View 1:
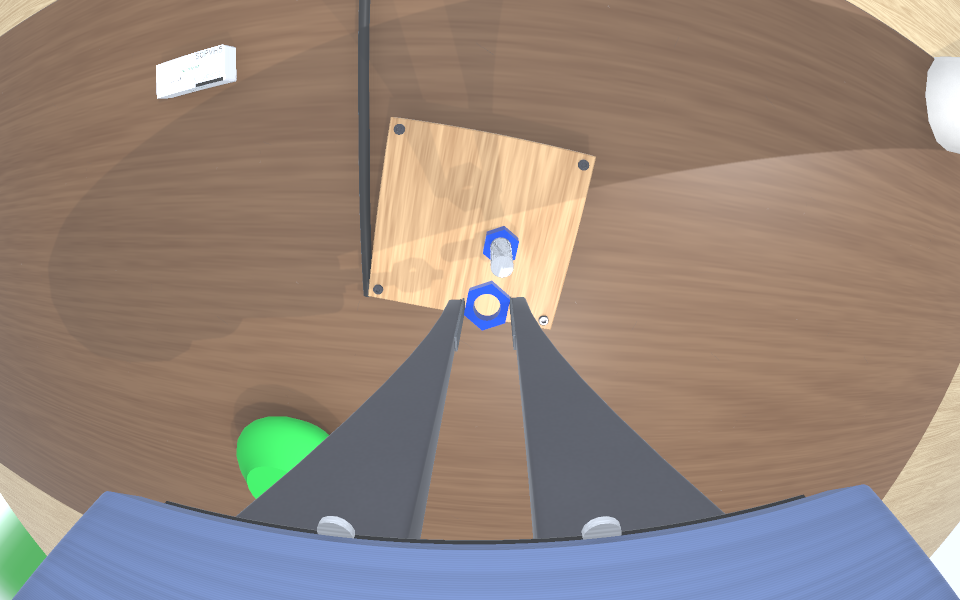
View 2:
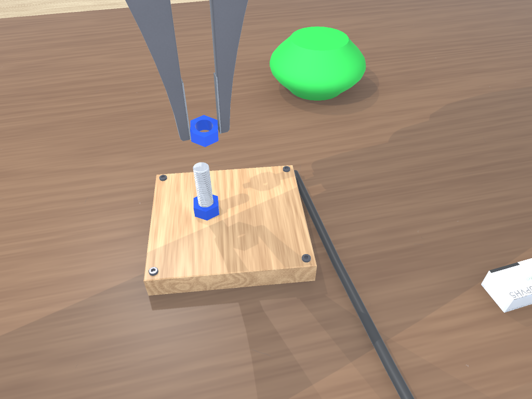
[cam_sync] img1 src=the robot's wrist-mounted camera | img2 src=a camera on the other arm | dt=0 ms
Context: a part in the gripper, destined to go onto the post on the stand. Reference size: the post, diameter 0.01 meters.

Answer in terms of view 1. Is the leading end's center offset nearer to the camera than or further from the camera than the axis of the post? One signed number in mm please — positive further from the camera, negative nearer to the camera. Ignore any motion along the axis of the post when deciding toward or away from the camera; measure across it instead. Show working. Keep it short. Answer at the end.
View 1: leading end at [487, 302], post at [502, 267]
View 2: leading end at [204, 136], post at [200, 166]
Let g be the gap along the axis, d the offset away from view 1's camera, and s the offset to the right in view 1
s ≈ -6.1 mm
In view 1 it looks 13.8 mm out along the axis: 0.32 g + 0.95 d + 0.05 s = 13.8
In view 2 it looks 18.0 mm out along the axis: 0.78 g + 0.62 d - 0.07 s = 18.0
Solving: g = 14.7 mm, d = 9.9 mm
So: 9.9
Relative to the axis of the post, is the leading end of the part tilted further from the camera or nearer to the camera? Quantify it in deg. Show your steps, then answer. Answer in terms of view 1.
If it were straight, the part would be seen about 23° from end-on
It's seen about 12° from end-on
Its rear end leans 23 - 12 = 11° nearer to the camera, so its leading end points further from the camera
So: 11° further
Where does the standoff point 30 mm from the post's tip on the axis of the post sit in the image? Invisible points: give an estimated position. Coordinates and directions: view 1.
[503, 294]
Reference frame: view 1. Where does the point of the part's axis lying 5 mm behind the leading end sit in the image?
[487, 305]
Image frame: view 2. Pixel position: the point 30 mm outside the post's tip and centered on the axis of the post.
[195, 125]
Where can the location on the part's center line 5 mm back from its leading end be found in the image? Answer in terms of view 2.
[204, 130]
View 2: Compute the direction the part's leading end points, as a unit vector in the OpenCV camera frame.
[-0.06, 0.57, 0.82]
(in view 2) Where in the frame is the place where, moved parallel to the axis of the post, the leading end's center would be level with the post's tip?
[207, 155]
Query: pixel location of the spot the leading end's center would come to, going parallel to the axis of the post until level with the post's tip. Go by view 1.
[487, 289]
